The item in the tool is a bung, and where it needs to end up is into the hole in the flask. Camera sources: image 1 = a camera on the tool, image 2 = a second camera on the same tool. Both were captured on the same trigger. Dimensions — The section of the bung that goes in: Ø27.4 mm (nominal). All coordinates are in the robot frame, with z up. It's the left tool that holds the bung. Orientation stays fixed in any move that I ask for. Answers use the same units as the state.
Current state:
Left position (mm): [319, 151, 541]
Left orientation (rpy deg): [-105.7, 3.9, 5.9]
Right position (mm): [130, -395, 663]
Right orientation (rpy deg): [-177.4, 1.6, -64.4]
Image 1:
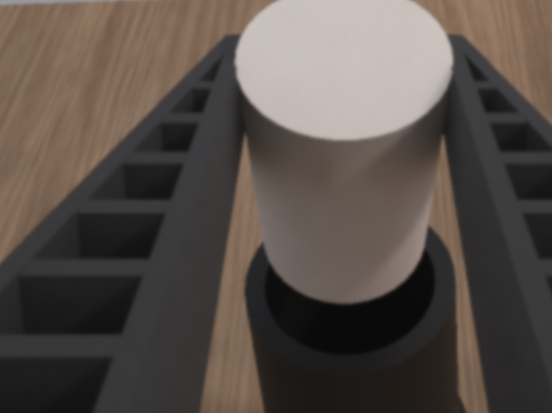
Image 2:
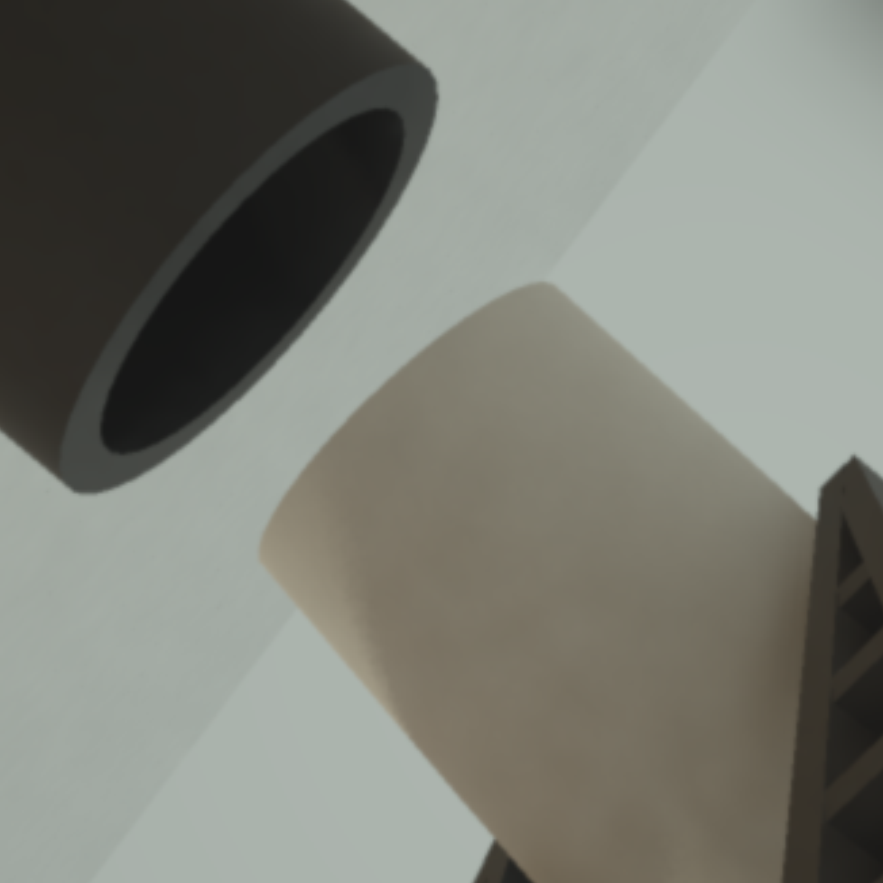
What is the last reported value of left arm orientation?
[-105.7, 3.9, 5.9]
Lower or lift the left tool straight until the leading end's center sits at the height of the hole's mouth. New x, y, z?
[319, 151, 527]
